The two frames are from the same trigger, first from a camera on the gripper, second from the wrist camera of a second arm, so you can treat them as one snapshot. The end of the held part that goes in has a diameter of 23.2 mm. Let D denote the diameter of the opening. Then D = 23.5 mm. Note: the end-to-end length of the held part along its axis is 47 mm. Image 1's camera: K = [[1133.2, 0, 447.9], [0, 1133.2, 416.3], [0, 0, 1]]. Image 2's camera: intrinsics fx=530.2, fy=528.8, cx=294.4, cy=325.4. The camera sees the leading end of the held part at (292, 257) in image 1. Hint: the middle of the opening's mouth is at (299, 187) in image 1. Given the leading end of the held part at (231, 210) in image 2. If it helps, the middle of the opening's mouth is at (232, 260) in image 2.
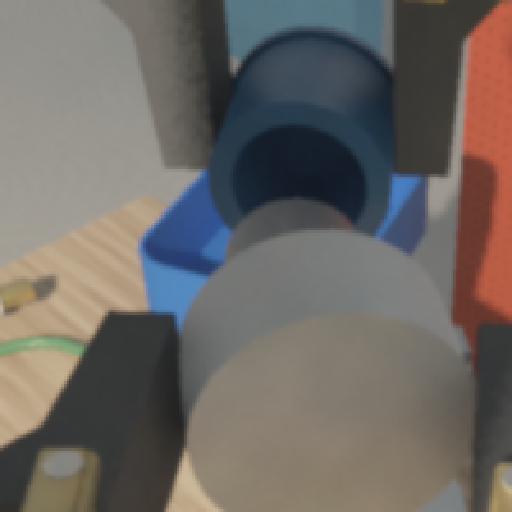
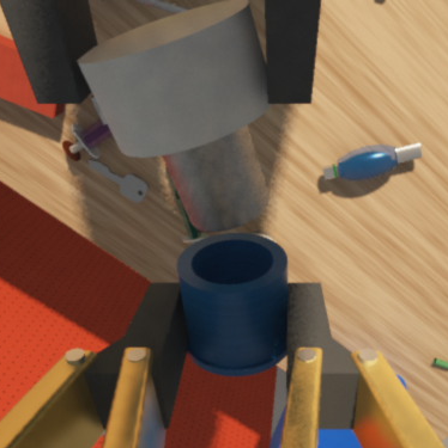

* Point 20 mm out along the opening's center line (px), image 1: (284, 248)
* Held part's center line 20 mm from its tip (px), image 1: (310, 325)
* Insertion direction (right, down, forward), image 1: [0.02, -0.64, 0.77]
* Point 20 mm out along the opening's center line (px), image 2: (226, 196)
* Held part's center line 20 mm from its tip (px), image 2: (205, 142)
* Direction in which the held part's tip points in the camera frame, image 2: [0.26, 0.74, 0.62]
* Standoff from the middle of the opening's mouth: 12.6 mm
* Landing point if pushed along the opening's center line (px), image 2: (234, 249)
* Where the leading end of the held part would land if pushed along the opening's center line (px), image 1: (301, 219)
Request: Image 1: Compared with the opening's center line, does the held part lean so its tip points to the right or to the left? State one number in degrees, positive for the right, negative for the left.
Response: -14
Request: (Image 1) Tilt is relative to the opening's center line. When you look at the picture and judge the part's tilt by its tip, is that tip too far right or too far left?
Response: The tip is too far left.
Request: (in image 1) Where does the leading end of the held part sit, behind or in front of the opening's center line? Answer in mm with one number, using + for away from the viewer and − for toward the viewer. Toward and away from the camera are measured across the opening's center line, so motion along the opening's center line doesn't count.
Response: 6.0
